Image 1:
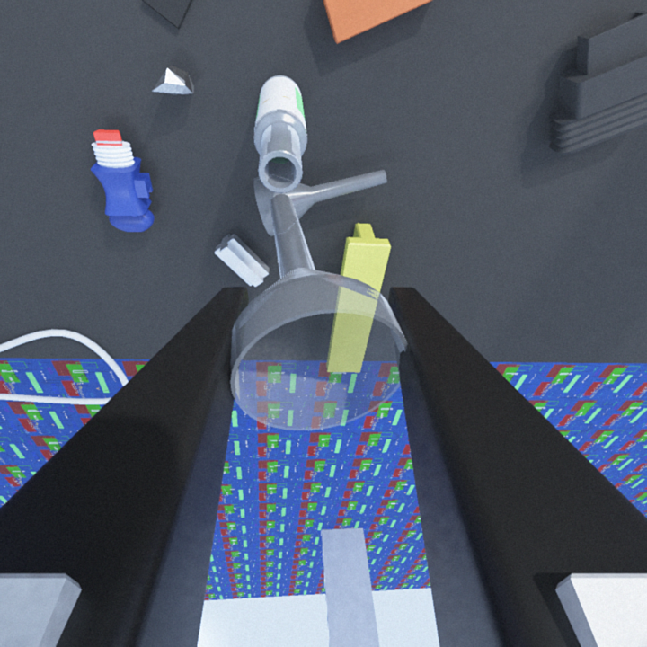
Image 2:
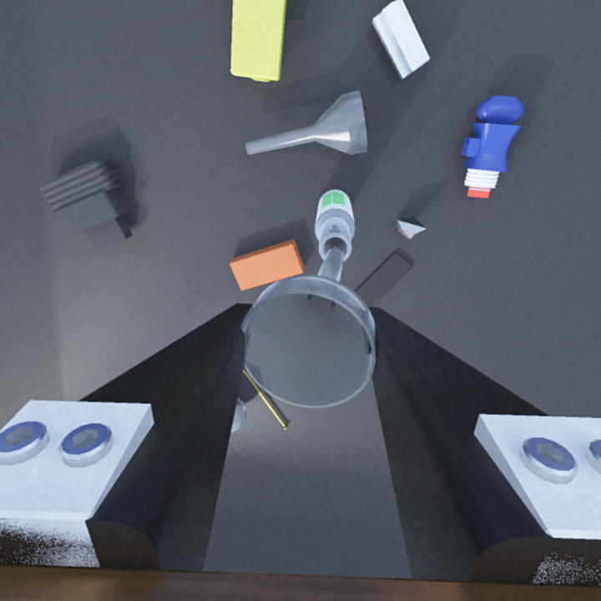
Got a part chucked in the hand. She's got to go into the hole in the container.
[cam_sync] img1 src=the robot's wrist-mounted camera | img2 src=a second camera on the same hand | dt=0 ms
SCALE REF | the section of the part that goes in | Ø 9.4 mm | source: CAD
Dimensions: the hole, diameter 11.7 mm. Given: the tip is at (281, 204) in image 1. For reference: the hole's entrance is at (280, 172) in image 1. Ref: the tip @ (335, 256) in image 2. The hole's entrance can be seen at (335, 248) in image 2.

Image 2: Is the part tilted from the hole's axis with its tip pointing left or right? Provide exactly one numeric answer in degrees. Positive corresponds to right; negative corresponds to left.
6.2

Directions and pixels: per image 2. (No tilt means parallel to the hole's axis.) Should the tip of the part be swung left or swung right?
It should be swung left.

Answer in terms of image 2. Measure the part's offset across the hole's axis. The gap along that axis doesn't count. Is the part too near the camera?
Yes

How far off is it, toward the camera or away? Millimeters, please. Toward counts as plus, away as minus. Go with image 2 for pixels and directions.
+3 mm
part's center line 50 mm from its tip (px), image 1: (303, 297)
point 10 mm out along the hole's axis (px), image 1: (280, 184)
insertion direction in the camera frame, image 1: [-0.07, -0.66, 0.74]
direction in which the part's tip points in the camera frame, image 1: [-0.18, -0.65, 0.74]
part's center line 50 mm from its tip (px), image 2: (318, 308)
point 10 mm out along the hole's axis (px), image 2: (335, 255)
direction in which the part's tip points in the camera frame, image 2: [0.20, -0.41, 0.89]
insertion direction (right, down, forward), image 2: [0.09, -0.42, 0.90]
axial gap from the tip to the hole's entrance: 19 mm
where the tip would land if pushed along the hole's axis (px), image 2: (335, 243)
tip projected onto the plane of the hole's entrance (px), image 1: (281, 180)

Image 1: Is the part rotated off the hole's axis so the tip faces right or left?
left
